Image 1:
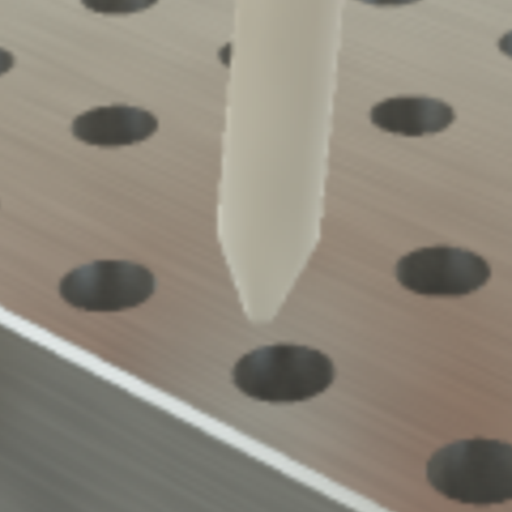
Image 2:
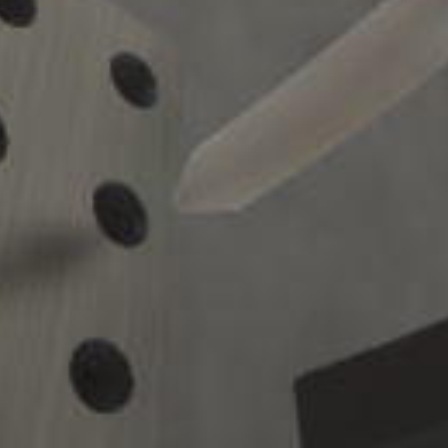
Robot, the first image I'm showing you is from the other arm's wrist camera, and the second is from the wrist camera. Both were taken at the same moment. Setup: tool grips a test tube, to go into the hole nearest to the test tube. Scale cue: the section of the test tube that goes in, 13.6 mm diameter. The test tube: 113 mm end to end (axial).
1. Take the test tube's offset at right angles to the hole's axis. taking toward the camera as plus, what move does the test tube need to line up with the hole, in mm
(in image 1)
-2.7 mm

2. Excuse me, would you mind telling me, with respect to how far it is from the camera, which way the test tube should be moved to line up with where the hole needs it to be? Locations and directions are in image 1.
Farther from the camera

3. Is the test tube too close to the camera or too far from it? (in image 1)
Too close

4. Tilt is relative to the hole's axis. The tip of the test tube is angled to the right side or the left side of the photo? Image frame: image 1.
It is angled to the left side.

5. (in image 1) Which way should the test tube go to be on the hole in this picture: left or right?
right

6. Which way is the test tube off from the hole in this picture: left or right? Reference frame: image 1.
left

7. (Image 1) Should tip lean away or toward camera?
away
